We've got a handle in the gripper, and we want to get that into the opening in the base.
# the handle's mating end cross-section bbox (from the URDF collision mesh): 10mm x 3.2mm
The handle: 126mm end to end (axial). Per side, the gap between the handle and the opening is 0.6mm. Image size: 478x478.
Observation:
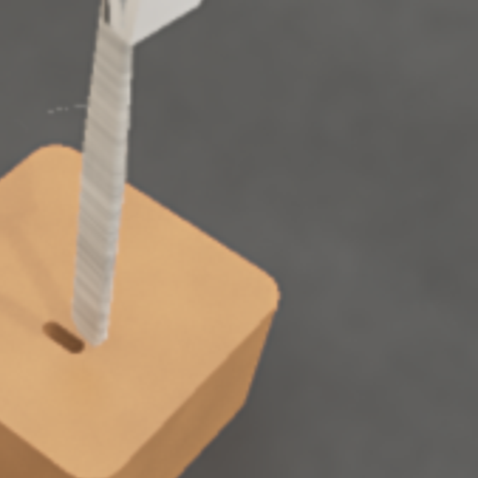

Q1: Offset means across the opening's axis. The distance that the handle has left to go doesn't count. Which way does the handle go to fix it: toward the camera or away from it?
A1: Away from the camera, 4.3 mm.

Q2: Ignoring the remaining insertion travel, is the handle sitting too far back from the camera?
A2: No.

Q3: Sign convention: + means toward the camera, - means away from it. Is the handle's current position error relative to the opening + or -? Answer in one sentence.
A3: The error is +.

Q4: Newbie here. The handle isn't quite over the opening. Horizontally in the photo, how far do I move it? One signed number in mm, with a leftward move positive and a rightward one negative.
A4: +5.4 mm

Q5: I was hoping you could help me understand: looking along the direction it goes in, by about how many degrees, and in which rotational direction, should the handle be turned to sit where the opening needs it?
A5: 11° counterclockwise
